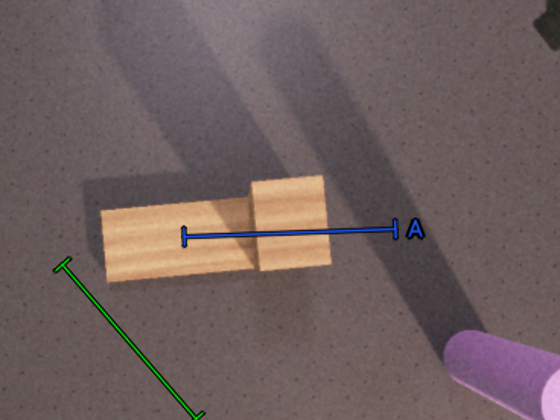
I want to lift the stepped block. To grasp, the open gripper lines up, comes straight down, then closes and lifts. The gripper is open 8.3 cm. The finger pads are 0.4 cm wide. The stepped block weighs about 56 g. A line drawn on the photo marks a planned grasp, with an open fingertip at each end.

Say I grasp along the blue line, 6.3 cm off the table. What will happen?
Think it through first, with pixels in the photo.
Open fingertips: (184, 236) and (395, 229)
Way in: clear.
The fingers overlap it by 1.0 cm from their tips.
Width at the pads: 2.6 cm
Once gripped, the pads press on it head-on.
Weight: about 56 g
Center of mass: (251, 231), 1.5 cm horizontally from the middle of where it's gripped
The pads can hold that.
Answer: It's held firmly, and lifts cleanly.
